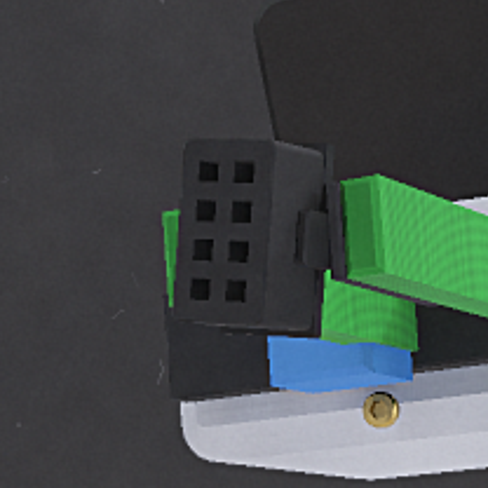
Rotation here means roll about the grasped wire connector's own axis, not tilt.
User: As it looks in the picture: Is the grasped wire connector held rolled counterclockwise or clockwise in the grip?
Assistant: Clockwise
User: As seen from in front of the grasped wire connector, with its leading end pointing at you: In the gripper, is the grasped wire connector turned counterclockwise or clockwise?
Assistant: Clockwise
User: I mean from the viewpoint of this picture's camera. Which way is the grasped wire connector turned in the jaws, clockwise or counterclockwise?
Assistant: Clockwise
